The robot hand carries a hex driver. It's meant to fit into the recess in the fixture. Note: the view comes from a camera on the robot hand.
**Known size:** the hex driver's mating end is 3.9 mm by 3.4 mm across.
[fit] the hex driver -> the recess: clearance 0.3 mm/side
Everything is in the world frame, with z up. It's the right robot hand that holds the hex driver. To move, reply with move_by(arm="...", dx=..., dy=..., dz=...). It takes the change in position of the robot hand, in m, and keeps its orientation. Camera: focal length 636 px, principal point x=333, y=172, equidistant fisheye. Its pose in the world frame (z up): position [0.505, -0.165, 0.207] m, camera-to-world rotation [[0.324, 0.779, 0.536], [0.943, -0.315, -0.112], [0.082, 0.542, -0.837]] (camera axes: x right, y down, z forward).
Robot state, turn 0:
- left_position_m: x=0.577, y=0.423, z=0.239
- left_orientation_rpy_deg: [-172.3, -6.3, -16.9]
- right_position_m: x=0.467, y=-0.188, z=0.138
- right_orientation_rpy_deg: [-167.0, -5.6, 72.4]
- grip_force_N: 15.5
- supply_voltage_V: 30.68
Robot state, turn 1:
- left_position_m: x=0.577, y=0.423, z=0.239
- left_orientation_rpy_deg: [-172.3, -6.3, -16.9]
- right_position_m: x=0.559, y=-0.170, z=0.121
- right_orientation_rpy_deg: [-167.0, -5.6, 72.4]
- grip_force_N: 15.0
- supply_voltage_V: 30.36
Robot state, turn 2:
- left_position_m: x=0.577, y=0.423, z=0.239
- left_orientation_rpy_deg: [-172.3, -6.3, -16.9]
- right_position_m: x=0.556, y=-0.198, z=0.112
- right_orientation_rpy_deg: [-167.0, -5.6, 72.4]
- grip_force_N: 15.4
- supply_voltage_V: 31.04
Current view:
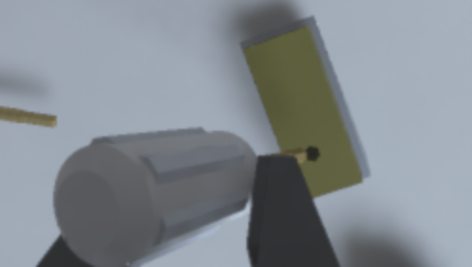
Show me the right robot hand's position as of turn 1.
x=0.559, y=-0.170, z=0.121
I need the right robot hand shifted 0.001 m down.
move_by(arm="right", dx=0.000, dy=0.000, dz=-0.001)
